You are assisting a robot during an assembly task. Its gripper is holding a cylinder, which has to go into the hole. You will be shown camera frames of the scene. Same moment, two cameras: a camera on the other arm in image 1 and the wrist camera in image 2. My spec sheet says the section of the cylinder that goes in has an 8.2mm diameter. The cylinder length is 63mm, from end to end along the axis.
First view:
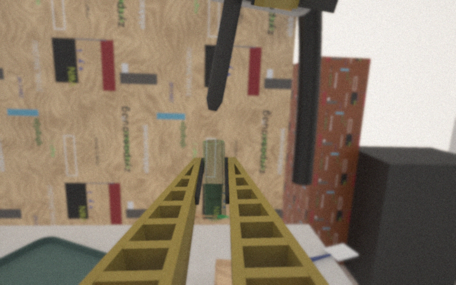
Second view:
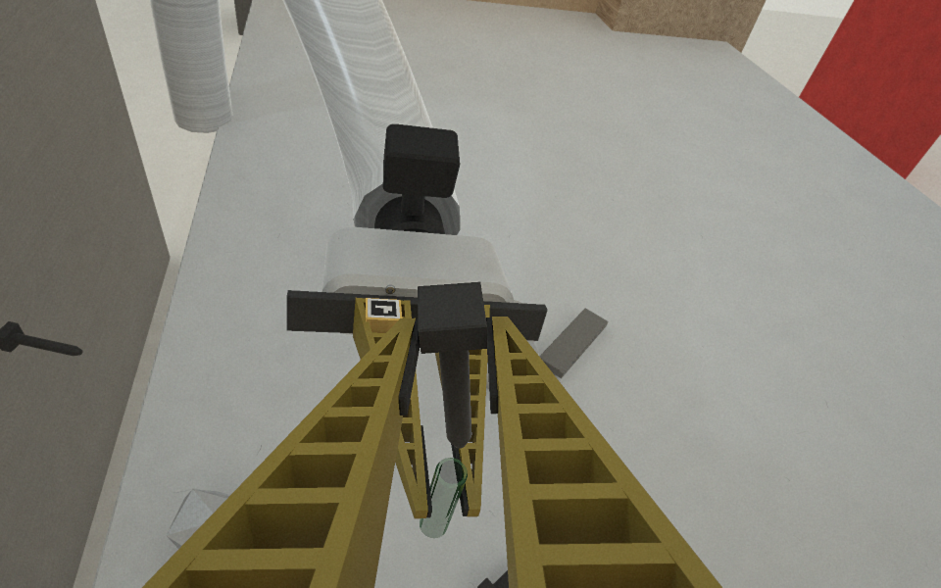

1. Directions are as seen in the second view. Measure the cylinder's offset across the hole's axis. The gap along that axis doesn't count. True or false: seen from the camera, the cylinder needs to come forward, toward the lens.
True

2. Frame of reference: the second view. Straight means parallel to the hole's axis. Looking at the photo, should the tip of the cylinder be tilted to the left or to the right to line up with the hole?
To the left.

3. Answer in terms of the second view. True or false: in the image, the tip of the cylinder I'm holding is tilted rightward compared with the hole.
True
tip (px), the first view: (212, 110)
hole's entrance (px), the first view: (213, 141)
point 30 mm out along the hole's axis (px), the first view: (211, 81)
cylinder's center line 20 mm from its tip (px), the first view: (220, 69)
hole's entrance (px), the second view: (451, 472)
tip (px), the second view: (459, 442)
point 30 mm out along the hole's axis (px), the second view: (468, 423)
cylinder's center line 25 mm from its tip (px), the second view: (456, 395)
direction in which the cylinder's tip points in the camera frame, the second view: [0.02, 0.74, 0.67]
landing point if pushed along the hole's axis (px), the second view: (451, 467)
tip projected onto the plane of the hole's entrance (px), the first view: (213, 142)

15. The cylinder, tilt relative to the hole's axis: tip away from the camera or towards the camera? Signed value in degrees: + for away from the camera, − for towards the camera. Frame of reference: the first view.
3
